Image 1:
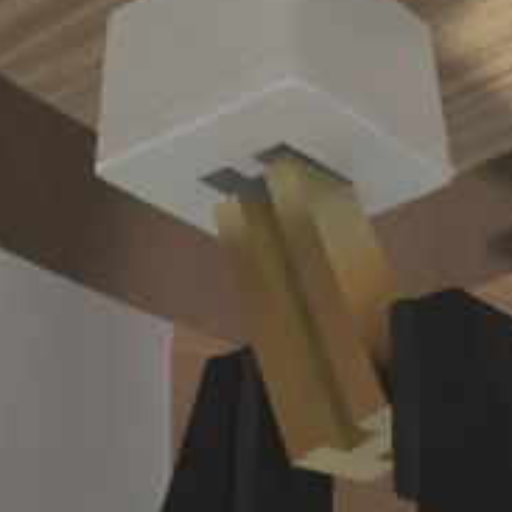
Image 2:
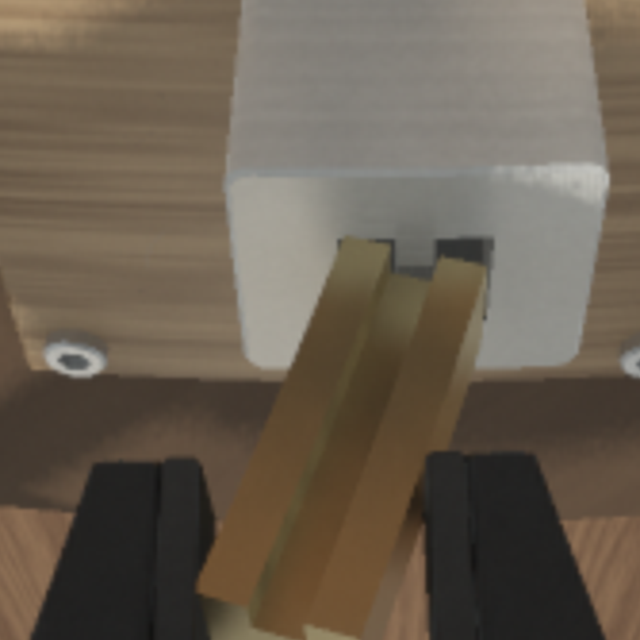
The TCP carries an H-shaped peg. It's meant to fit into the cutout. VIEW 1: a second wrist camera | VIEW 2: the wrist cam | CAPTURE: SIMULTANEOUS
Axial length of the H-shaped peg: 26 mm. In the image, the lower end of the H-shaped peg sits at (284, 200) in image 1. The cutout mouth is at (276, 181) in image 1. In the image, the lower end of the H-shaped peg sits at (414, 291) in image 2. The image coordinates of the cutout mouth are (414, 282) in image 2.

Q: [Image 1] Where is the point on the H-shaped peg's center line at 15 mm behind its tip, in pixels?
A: (335, 336)
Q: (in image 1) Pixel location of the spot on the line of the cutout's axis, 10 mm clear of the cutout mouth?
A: (280, 283)
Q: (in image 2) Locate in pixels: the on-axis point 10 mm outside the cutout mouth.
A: (416, 413)
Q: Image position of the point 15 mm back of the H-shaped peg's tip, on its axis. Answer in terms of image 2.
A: (341, 489)
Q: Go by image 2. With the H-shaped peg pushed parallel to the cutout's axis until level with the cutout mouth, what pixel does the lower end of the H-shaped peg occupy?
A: (414, 273)
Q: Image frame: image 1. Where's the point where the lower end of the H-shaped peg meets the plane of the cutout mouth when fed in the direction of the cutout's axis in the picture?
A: (283, 186)
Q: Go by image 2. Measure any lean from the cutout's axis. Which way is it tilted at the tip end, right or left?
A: right
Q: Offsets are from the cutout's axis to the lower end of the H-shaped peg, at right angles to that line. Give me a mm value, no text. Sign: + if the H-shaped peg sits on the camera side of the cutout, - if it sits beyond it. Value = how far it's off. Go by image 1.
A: -0.8
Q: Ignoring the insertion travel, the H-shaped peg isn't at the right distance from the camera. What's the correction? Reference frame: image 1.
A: Bring it closer to the camera.
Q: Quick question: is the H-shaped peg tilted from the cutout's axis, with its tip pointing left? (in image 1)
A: yes
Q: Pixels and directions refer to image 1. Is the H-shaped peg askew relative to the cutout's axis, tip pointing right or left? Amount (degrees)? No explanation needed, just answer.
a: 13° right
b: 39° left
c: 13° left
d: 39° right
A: c
